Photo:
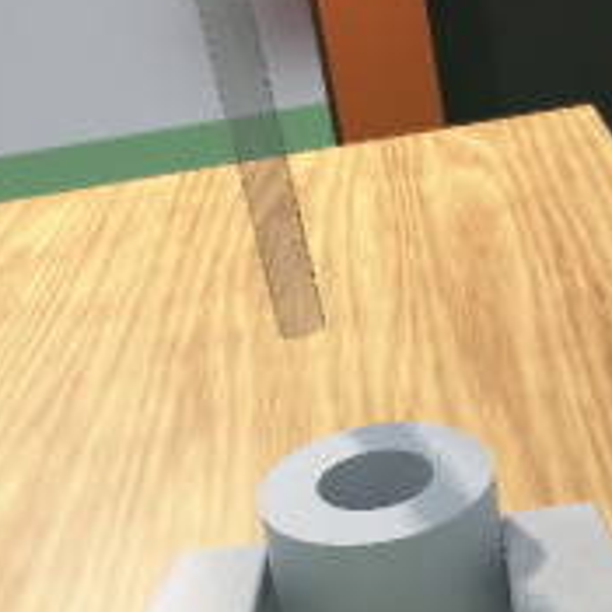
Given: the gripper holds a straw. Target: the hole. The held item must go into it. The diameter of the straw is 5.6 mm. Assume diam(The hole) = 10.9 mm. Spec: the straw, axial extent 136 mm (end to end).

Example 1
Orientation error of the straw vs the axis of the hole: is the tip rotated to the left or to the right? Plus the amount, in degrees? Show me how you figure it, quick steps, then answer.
Tip at x=302, y=327
30 mm back along its center line: x=242, y=80
If it were straight, that would be at x=256, y=76
The difference has a component of 14.1 px to the left
At about 9.29 px/mm, that's 14.1 / 9.29 = 1.5 mm
Its rear end leans asin(1.5 / 30) = 3° that way, so its tip points to the right
=> 3° right
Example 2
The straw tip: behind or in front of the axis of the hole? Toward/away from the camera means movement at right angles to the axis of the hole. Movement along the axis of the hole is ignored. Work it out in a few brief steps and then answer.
Tip at x=302, y=327, hole at x=375, y=479
Gap along the axis ≈ 0.9 mm
Pushed straight in, it lands at x=303, y=334
Its miss has a component of 152.8 px away from the viewer
Scale that way ≈ 4.17 px/mm
Offset = 152.8 / 4.17 = 36.6 mm
=> Behind
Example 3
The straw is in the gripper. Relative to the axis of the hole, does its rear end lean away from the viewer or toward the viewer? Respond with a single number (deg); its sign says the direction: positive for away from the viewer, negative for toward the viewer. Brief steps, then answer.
If it were straight, the straw would be seen about 67° from end-on
It's seen about 66° from end-on
Its rear end leans 67 - 66 = 1° toward the viewer, so its tip points away from the viewer
=> -1
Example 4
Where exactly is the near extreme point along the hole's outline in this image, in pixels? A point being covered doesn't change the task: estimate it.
x=381, y=508
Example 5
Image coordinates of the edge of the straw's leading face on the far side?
x=301, y=318
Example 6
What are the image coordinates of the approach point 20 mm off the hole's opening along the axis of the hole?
x=340, y=278
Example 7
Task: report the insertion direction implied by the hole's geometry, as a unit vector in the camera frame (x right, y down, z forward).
[0.14, 0.93, 0.34]
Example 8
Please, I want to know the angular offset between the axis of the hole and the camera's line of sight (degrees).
61
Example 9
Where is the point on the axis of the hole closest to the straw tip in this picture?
x=373, y=470
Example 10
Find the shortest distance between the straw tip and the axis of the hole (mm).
37.0
